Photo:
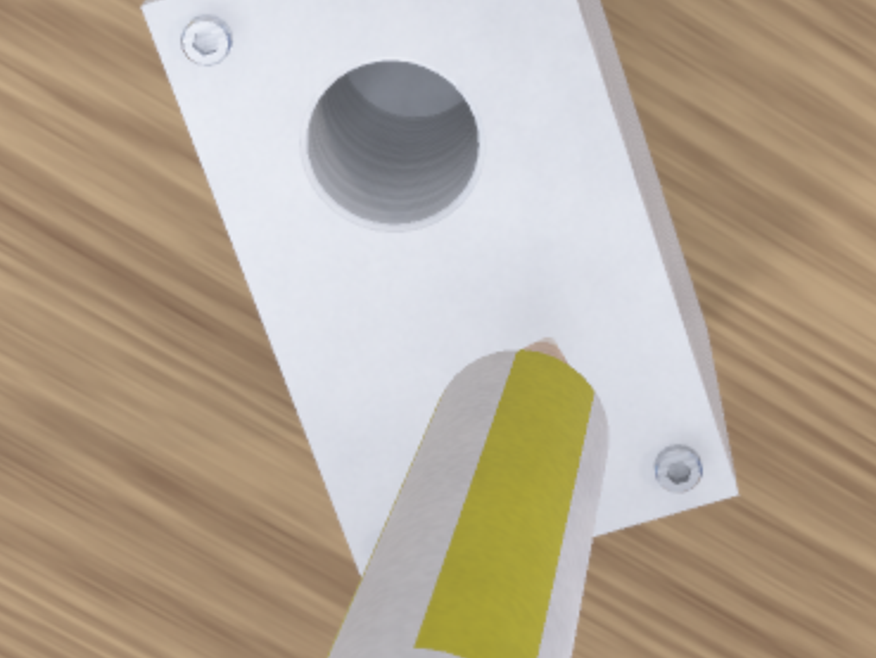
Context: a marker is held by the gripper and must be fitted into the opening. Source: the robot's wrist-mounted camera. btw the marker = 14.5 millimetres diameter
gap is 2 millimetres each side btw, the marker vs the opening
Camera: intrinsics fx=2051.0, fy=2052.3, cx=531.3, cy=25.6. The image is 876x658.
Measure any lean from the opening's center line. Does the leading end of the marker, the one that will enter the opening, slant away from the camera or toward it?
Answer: away

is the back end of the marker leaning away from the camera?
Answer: no

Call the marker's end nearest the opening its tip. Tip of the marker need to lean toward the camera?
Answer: Yes

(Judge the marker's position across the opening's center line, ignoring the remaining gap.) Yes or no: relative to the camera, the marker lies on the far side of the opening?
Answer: Yes

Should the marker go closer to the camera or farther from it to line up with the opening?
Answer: Closer

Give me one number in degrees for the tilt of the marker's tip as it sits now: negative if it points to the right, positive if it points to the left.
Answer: -6°

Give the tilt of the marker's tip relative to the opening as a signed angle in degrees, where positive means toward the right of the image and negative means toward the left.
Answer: +6°

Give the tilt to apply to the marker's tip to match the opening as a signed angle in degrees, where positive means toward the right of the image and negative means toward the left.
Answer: -6°

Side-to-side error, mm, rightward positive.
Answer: 17.4 mm

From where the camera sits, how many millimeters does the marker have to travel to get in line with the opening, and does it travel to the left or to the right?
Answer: 17.4 mm, to the left
